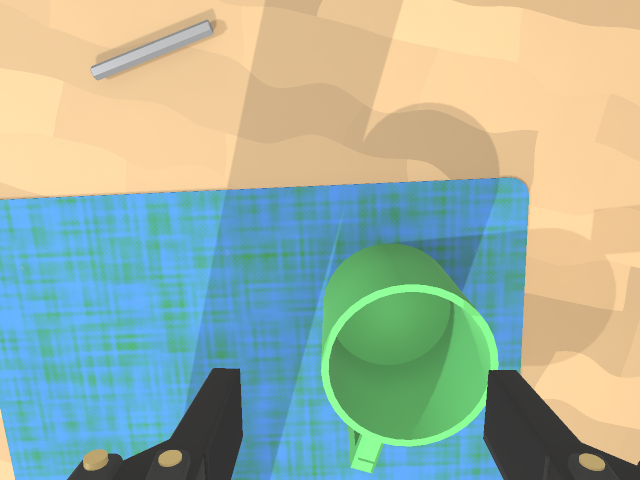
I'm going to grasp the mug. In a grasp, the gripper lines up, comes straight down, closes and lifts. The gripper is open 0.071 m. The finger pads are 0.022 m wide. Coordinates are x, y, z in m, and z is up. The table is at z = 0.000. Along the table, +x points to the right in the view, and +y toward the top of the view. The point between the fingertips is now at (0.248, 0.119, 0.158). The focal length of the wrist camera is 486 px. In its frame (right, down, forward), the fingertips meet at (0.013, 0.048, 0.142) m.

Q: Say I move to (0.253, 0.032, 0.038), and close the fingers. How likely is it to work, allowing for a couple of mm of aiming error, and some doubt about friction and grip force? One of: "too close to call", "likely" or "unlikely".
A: likely

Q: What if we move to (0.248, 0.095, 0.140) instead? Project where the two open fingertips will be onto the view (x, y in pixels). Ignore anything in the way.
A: (253, 437) and (463, 439)

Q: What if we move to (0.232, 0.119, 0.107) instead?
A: (224, 331) and (404, 331)
